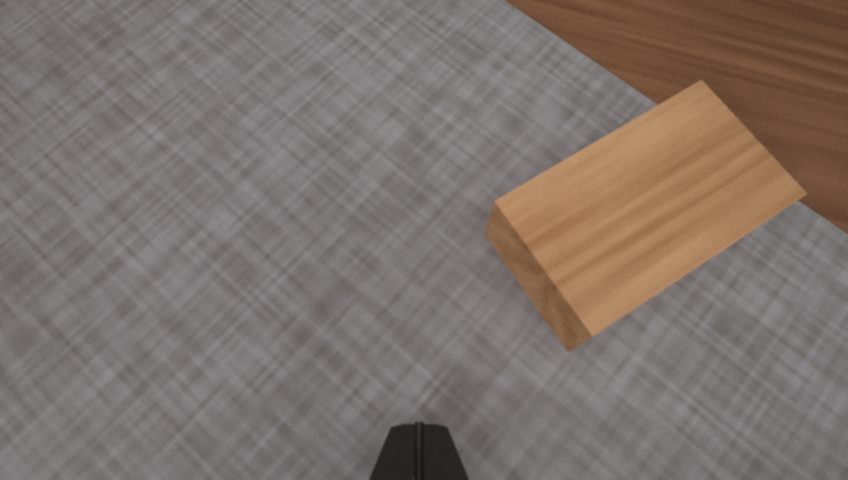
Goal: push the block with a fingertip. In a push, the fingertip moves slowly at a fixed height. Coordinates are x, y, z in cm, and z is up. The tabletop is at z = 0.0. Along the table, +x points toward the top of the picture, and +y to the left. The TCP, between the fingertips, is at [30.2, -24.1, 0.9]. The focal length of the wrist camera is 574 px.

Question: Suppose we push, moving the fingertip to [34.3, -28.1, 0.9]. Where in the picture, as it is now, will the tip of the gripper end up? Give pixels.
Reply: [592, 249]

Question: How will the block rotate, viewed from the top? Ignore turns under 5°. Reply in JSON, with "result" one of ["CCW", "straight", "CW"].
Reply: {"result": "straight"}

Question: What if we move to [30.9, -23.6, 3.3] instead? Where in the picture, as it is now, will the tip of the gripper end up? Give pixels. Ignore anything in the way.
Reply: [391, 384]

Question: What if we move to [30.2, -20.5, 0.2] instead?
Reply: [254, 434]
